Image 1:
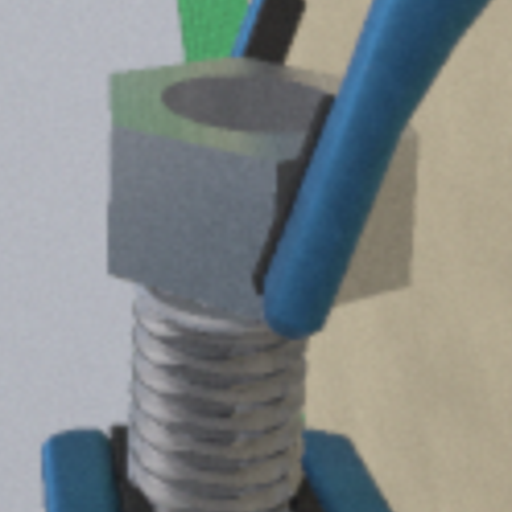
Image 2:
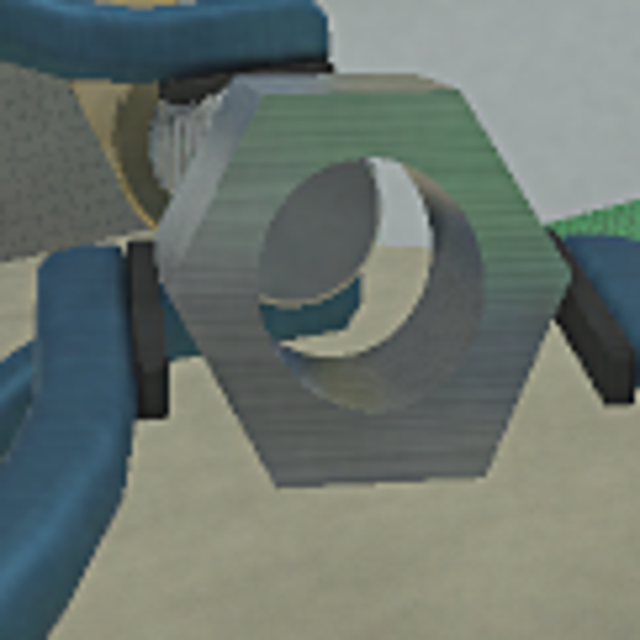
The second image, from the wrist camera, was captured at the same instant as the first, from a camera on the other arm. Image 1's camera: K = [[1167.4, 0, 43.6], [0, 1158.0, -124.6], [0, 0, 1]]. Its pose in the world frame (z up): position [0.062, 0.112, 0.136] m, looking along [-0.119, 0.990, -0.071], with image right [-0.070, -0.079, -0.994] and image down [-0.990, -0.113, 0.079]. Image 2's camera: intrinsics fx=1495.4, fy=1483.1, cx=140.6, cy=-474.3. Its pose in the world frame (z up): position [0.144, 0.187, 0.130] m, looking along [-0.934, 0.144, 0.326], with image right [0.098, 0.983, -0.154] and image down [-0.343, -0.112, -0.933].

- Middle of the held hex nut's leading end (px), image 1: (246, 244)
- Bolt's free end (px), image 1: (221, 279)
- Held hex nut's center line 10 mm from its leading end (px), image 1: (251, 140)
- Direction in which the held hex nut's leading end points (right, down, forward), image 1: [-0.02, 0.99, 0.13]
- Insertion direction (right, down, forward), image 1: [-0.02, 0.99, 0.13]
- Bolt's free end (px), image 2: (291, 205)
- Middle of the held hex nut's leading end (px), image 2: (329, 242)
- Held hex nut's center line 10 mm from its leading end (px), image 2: (359, 270)
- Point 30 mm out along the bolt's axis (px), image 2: (385, 292)
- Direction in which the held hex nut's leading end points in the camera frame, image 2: [-0.10, 0.26, 0.96]
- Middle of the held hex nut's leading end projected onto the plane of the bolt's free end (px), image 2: (323, 237)
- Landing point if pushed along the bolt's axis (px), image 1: (245, 268)
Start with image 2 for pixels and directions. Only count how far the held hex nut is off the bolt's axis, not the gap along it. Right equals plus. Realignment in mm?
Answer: -2.6 mm
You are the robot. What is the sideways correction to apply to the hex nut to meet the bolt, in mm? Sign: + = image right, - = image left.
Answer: -2.6 mm
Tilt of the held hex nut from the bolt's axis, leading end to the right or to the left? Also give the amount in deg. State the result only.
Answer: 0.1 degrees left
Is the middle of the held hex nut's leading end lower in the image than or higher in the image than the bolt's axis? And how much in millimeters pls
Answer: 2.4 mm lower
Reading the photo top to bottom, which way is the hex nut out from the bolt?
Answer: Toward the bottom
